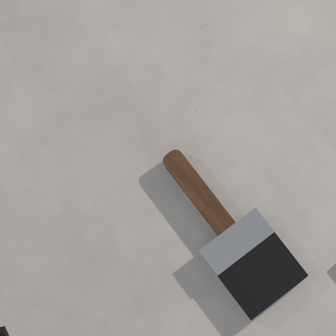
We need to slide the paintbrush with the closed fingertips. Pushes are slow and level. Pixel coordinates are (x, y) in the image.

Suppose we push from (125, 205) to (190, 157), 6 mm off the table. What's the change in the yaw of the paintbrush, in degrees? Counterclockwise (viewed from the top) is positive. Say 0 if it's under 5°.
-17
